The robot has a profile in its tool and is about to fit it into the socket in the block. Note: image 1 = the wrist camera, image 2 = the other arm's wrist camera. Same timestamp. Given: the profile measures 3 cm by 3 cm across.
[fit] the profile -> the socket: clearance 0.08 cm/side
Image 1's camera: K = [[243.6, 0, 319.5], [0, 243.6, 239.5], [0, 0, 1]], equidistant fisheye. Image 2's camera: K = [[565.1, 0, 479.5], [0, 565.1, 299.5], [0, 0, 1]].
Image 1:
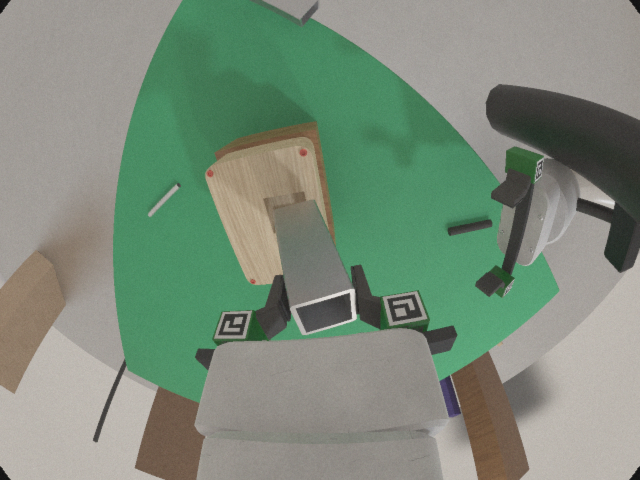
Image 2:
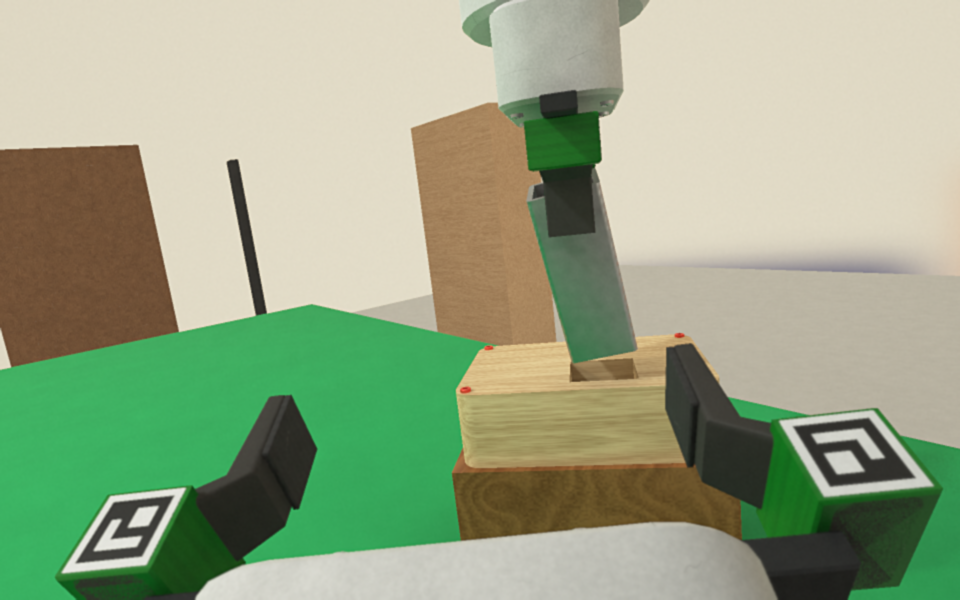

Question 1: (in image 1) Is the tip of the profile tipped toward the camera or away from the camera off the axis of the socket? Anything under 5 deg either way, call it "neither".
neither

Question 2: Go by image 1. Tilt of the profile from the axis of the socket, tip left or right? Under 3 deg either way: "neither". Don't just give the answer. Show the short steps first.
Tip at (297, 221)
50 mm back along its center line: (313, 274)
If it were straight, that would be at (290, 268)
The difference has a component of 24.0 px right
At about 1.84 px/mm, that's 24.0 / 1.84 = 13.0 mm
Its rear end leans asin(13.0 / 50) = 15° that way, so its tip points left
Final answer: Left

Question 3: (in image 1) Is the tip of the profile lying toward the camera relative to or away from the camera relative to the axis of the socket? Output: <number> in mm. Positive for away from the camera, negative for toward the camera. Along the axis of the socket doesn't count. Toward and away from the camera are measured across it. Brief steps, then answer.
Image 1: tip at (297, 221), socket at (287, 213)
Image 2: tip at (601, 341), socket at (602, 369)
Let g be the gap along the axis, d the offset away from image 1's camera, and s the offset to the right in image 1
s ≈ 8.4 mm
In image 1 it looks 4.1 mm out along the axis: 0.48 g + 0.88 d - 0.04 s = 4.1
In image 2 it looks 13.1 mm out along the axis: 0.95 g + 0.12 d - 0.29 s = 13.1
Solving: g = 16.9 mm, d = -4.2 mm
Final answer: -4.2

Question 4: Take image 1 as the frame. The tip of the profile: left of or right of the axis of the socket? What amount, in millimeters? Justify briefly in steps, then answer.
Tip at (297, 221), socket at (287, 213)
Gap along the axis ≈ 16.9 mm
Pushed straight in, it lands at (299, 210)
Its miss has a component of 10.9 px right
Scale that way ≈ 1.31 px/mm
Offset = 10.9 / 1.31 = 8.3 mm
Final answer: Right, 8.3 mm
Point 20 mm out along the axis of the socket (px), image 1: (284, 226)
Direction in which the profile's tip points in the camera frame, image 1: [-0.24, -0.63, 0.74]
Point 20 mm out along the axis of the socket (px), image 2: (599, 330)
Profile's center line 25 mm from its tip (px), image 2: (589, 294)
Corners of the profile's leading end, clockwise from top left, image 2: (569, 333), (630, 320), (638, 350), (571, 364)
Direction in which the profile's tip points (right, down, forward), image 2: [0.29, 0.89, 0.36]
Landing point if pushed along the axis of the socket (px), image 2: (604, 375)
